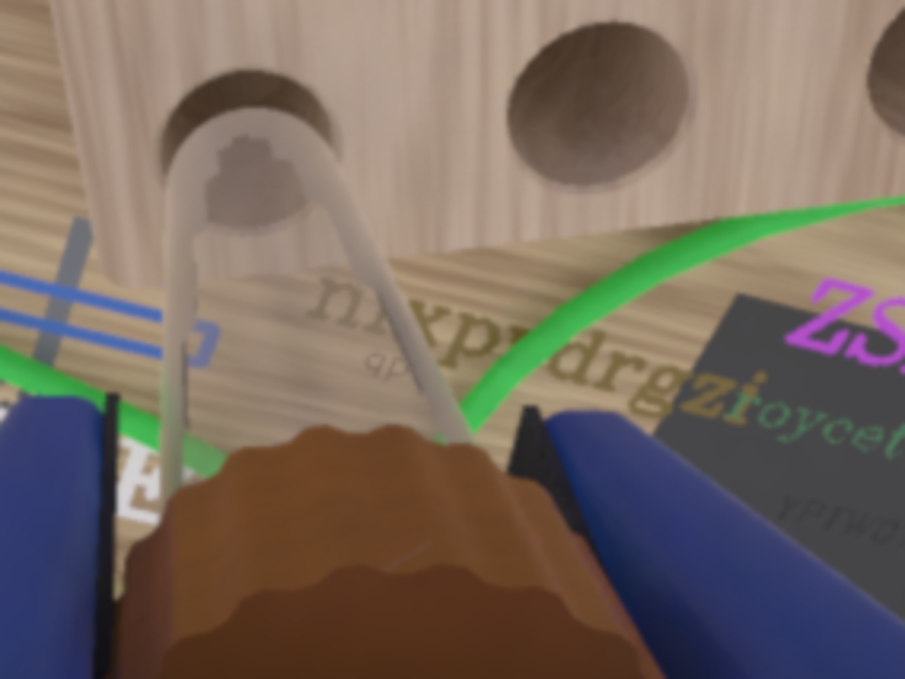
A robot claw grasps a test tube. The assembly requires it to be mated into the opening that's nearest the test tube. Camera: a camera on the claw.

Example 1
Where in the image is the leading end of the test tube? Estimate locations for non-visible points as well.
(253, 191)
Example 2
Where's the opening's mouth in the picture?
(248, 154)
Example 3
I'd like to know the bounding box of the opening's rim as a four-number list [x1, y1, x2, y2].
[160, 72, 336, 231]
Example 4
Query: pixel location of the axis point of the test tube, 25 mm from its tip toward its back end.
(267, 257)
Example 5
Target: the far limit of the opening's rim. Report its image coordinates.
(262, 229)
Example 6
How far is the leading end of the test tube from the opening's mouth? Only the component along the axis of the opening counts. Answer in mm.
13.3 mm
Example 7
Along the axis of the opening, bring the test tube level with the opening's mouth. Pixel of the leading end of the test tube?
(245, 148)
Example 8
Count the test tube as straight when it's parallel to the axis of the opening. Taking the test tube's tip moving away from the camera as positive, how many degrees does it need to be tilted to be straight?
-10.4°
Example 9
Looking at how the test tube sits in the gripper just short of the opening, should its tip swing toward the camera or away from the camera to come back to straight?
Its tip should swing 10.4° toward the camera.
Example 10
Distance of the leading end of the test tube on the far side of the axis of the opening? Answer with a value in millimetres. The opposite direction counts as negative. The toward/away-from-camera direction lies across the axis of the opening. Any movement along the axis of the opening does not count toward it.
-1.0
